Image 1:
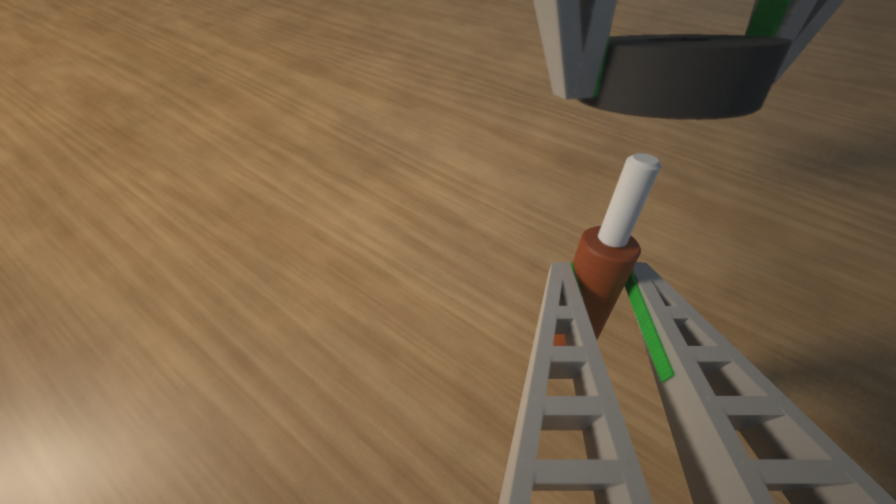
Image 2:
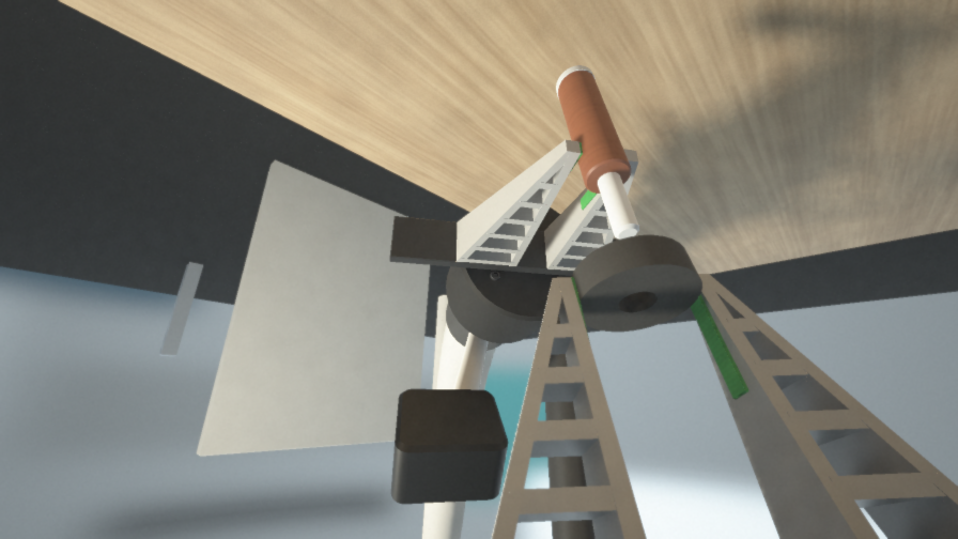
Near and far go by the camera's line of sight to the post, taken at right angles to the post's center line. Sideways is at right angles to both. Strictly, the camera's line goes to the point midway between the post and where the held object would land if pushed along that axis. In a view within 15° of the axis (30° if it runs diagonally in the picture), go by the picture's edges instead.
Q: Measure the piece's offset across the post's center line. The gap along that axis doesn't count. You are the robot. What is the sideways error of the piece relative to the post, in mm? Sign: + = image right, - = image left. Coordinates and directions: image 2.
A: -3.3 mm
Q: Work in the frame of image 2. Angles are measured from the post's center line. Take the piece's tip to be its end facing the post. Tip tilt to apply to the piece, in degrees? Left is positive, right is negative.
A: -1.6°
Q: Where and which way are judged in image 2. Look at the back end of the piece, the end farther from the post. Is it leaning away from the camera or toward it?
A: Toward it
